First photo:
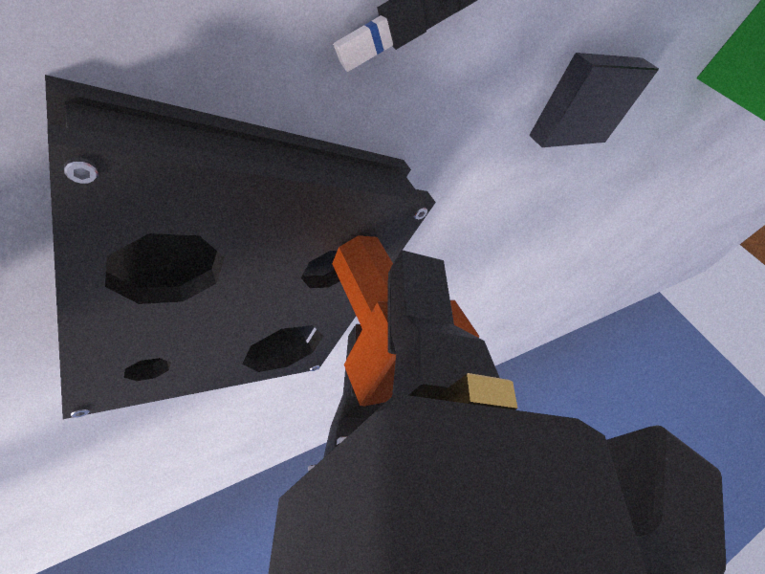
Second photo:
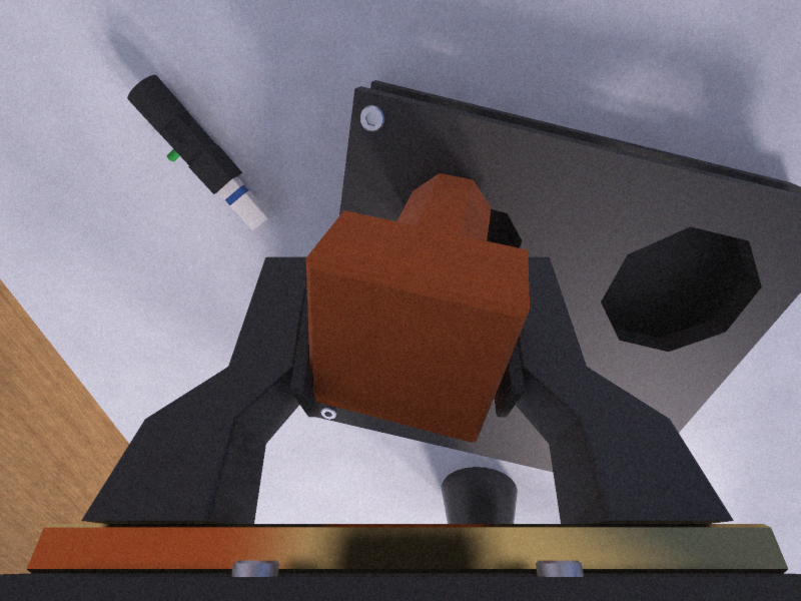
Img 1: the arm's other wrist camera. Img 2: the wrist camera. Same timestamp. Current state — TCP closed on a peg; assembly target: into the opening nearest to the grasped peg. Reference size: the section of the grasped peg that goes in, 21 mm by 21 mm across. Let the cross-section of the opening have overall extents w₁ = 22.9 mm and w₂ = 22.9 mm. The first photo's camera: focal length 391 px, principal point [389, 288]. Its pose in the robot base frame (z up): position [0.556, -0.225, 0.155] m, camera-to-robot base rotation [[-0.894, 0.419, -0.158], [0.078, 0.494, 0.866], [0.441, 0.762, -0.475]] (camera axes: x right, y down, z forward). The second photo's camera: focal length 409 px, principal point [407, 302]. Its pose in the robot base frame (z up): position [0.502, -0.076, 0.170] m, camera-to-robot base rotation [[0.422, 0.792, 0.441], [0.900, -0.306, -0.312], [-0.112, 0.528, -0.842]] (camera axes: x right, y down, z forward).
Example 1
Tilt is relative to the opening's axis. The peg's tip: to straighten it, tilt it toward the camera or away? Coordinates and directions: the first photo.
Toward, by 8°.
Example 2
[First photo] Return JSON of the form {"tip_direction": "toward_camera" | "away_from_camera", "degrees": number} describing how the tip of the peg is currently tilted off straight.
{"tip_direction": "away_from_camera", "degrees": 8}
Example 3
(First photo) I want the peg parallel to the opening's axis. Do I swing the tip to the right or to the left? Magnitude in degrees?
Left, 1 degree
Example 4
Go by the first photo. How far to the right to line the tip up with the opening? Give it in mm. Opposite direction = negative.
-13.2
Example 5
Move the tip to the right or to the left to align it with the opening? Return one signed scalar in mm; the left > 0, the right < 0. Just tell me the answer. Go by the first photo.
13.2
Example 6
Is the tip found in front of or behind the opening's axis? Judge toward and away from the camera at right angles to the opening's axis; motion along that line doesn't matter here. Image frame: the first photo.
In front
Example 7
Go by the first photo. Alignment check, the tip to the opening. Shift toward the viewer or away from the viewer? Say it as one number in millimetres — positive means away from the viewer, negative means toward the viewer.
2.2
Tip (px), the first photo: [358, 255]
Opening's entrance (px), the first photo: [329, 270]
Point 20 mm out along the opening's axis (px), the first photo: [348, 307]
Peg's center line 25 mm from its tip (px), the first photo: [381, 298]
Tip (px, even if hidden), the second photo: [449, 212]
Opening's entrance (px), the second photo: [477, 246]
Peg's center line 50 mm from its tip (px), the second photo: [411, 331]
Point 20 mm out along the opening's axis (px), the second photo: [480, 280]
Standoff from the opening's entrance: 1.4 mm
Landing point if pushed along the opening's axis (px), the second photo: [449, 210]
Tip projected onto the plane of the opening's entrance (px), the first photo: [356, 252]
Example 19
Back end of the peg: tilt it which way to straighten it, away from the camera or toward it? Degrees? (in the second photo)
Toward the camera, 5°
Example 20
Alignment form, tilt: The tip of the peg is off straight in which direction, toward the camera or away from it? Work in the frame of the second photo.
The tip is off straight by 5° toward the camera.
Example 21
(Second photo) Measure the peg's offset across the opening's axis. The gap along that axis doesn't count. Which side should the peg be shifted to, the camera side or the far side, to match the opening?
The far side, 10.9 mm.
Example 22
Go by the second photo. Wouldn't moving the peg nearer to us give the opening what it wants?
No
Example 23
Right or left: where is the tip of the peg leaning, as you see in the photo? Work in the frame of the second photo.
right
